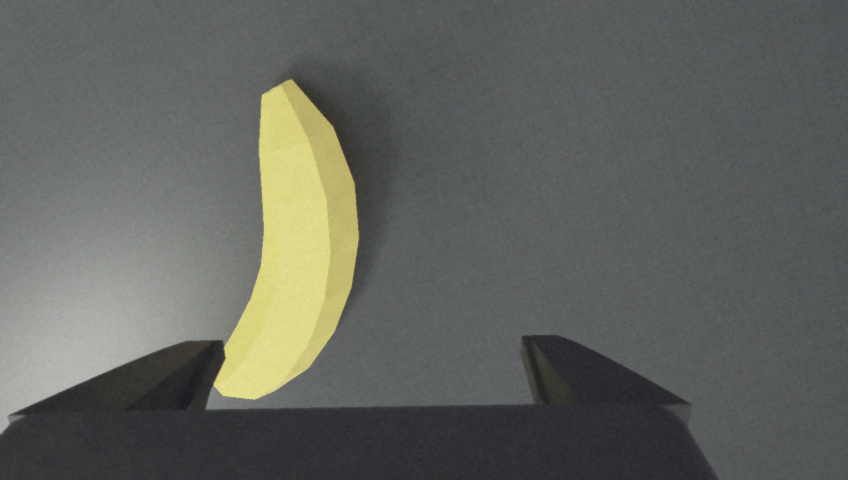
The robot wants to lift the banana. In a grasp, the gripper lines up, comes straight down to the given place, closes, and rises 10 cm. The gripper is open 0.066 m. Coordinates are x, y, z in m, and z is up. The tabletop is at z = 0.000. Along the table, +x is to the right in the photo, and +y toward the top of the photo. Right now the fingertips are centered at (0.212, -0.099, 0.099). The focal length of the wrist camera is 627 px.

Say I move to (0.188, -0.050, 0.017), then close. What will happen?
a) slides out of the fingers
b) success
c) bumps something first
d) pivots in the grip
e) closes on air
e

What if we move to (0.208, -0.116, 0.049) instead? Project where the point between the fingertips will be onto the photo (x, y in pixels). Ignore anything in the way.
(370, 306)

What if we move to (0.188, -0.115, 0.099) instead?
(272, 409)

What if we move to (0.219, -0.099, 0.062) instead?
(406, 273)

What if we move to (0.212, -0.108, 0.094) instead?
(375, 368)

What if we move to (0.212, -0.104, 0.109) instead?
(371, 394)

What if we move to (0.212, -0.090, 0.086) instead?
(375, 286)
